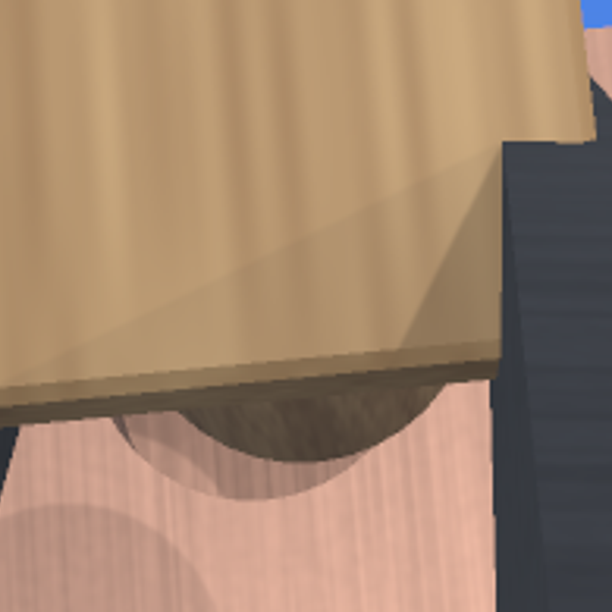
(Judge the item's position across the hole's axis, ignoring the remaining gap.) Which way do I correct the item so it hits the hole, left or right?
left

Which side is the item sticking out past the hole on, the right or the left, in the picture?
right

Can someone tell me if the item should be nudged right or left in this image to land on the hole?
It should be nudged left.

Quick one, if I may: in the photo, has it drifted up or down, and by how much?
Down, 1.0 mm

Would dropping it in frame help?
No

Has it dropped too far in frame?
Yes
